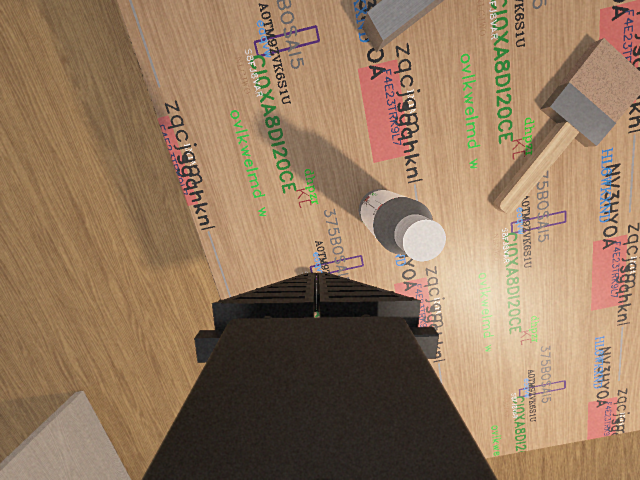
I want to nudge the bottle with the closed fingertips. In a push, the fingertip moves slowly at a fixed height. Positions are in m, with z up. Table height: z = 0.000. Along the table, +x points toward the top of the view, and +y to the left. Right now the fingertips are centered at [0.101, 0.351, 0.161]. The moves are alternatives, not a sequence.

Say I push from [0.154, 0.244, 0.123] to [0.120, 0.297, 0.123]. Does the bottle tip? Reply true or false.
true

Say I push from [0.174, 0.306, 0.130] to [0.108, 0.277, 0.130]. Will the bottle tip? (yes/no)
yes

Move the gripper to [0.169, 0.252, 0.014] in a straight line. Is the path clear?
No.

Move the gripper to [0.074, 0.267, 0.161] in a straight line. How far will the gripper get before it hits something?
All the way

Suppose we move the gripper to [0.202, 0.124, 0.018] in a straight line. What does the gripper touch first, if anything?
The bottle
